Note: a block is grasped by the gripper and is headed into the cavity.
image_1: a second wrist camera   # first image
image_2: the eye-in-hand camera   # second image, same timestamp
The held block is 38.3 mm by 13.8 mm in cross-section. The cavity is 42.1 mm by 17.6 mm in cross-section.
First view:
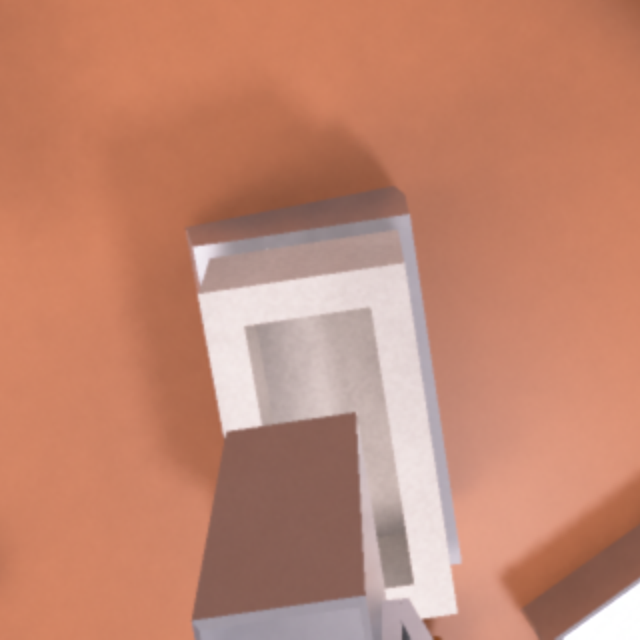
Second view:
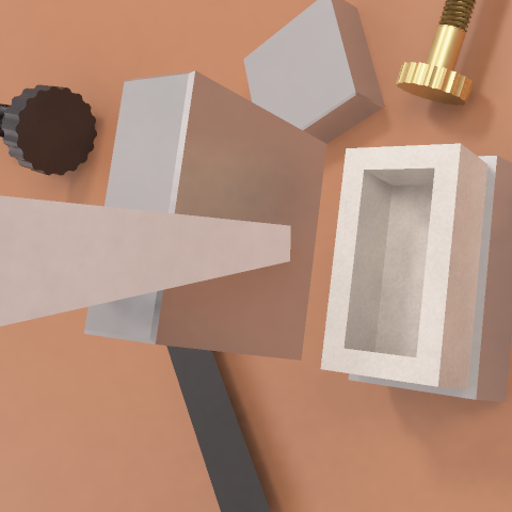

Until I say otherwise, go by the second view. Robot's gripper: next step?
Move the block 0.5 cm toward the top of the picture and 0.2 cm away from the viewer. Then slide it straight in.
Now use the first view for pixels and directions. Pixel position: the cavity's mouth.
[331, 458]
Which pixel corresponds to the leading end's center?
[319, 583]
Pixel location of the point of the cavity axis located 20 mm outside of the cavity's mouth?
[331, 523]
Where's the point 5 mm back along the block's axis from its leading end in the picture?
[319, 607]
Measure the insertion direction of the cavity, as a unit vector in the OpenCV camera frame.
[-0.01, -0.20, 0.98]
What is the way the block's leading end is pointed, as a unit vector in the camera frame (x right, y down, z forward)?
[-0.01, -0.20, 0.98]
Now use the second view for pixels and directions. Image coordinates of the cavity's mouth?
[388, 259]
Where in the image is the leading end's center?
[283, 249]
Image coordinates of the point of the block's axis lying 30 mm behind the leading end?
[175, 215]
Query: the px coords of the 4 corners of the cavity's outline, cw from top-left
[363, 169], [434, 168], [416, 357], [343, 348]
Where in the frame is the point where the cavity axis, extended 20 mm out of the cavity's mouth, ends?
[347, 243]
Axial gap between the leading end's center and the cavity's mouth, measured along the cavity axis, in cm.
4.4 cm
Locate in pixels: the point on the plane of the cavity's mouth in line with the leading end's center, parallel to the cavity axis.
[388, 282]
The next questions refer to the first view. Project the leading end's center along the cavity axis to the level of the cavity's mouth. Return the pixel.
[321, 424]
